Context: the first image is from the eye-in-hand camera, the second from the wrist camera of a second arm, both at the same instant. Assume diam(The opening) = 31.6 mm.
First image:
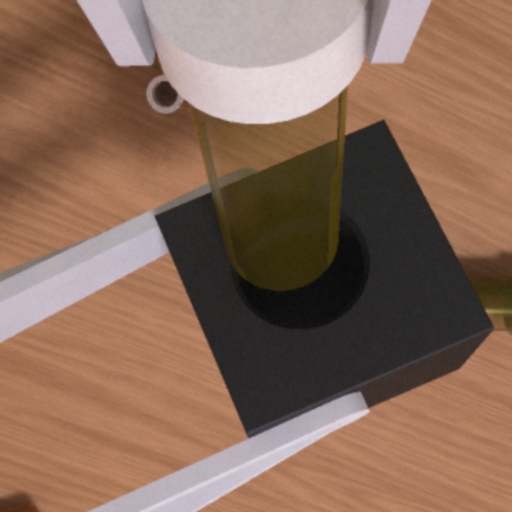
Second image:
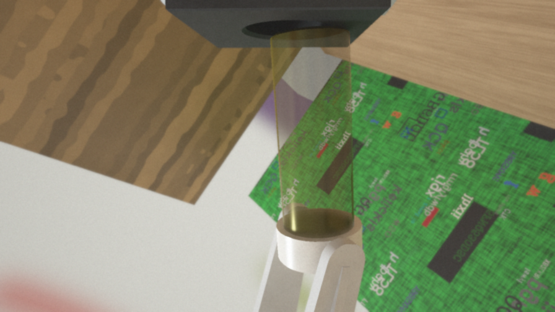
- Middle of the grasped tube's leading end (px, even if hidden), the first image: (281, 240)
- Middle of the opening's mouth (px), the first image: (299, 262)
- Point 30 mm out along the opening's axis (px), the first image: (298, 210)
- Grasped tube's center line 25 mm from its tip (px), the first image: (276, 186)
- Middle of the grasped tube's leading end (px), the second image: (309, 33)
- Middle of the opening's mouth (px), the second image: (289, 31)
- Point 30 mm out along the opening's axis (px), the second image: (289, 116)
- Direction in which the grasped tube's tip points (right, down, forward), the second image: [-0.07, -0.98, -0.19]
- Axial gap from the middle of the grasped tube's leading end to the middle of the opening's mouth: 1.0 mm
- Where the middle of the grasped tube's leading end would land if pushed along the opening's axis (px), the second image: (309, 30)
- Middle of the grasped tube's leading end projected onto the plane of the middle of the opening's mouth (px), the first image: (281, 241)

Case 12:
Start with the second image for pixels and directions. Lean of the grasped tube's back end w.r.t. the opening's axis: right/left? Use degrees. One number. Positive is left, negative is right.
-3.8

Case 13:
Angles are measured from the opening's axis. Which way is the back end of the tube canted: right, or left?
It's canted right.

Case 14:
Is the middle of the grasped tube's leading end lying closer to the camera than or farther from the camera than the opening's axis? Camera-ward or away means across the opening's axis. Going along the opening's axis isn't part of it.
Closer

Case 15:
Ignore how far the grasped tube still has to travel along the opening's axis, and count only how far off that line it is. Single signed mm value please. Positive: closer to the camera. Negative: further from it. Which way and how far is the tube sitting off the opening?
1.7

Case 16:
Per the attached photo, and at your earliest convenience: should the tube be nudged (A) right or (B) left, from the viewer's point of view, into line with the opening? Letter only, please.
B

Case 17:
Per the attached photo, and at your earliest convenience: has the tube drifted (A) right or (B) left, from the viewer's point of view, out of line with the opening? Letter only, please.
A

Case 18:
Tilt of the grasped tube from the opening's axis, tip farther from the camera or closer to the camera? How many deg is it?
1.4 degrees closer

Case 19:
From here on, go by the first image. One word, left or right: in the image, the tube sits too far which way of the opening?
left

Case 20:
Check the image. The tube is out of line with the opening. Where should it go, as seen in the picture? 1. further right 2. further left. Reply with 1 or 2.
1
